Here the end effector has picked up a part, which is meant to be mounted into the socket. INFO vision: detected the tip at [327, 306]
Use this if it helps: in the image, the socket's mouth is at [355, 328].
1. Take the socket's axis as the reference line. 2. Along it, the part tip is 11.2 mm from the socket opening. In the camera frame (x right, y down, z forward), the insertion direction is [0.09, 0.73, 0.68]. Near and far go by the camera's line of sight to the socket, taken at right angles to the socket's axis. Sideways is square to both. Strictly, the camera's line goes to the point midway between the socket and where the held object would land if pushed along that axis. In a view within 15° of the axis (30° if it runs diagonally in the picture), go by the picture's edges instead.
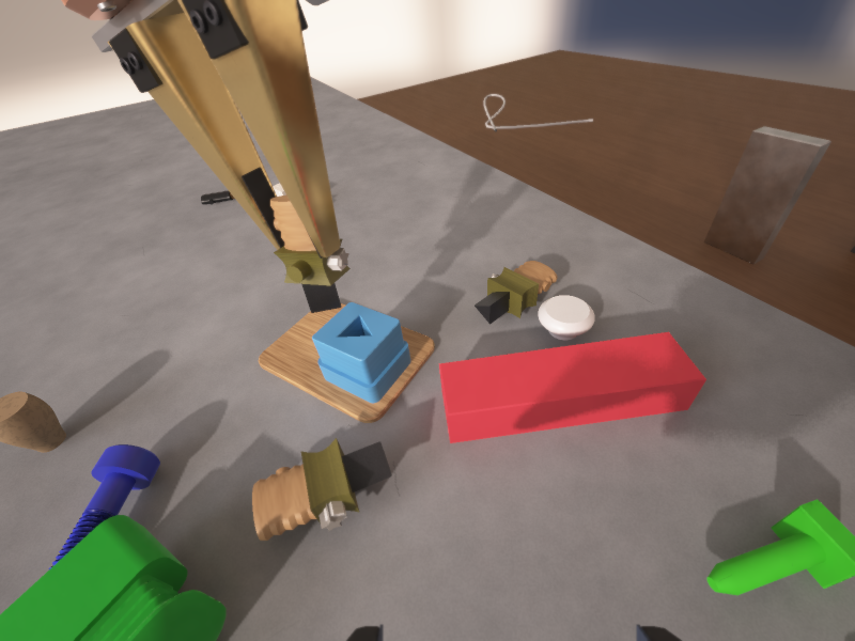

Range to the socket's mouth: 19.9 cm
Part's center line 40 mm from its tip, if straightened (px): [301, 234]
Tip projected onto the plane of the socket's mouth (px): [333, 322]

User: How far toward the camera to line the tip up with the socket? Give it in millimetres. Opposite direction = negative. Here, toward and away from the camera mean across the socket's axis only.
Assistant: 10

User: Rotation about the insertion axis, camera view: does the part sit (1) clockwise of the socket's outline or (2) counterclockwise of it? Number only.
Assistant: 2

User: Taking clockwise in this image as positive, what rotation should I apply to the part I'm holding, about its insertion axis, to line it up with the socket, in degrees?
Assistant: +13°

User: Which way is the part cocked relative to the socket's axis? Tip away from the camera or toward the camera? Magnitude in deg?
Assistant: Toward, 11°

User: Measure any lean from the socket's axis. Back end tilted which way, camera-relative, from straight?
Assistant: Away from the camera.
